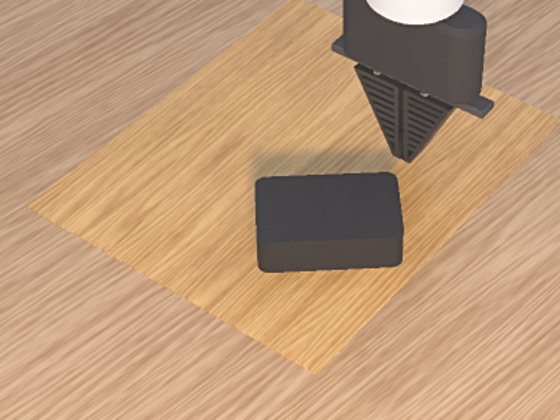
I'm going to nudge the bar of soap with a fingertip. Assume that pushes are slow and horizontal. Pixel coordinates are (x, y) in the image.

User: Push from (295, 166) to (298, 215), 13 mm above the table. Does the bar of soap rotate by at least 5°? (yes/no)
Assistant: yes
